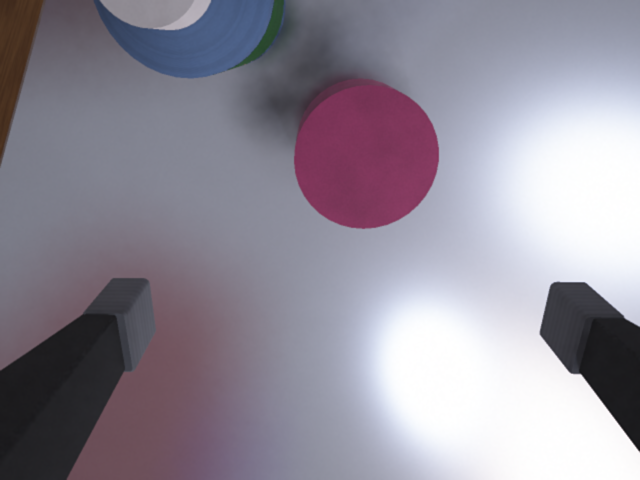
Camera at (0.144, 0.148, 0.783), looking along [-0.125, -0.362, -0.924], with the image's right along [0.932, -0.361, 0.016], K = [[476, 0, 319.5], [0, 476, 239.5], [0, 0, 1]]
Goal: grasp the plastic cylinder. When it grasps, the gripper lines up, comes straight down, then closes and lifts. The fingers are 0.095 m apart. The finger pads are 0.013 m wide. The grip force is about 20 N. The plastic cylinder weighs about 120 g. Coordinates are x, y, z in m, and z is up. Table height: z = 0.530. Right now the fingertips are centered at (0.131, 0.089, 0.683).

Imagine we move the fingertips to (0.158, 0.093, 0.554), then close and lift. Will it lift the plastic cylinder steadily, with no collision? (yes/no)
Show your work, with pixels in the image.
Open fingertips: (281, 143) and (477, 146)
Their height above the table: 0.024 m
Way in: clear.
The fingers overlap it by 0.017 m from their tips.
Width at the pads: 0.065 m
Once gripped, the pads press on it head-on.
Weight: about 120 g
Center of mass: (362, 151), 0.004 m horizontally from the middle of where it's gripped
The pads can hold that.
Answer: yes

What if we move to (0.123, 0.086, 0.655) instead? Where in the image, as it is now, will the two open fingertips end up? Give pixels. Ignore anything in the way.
(164, 275) and (480, 277)

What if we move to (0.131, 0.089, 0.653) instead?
(184, 255) and (499, 258)

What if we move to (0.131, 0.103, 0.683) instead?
(123, 255) and (531, 259)

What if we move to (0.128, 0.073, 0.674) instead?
(182, 339) and (531, 342)
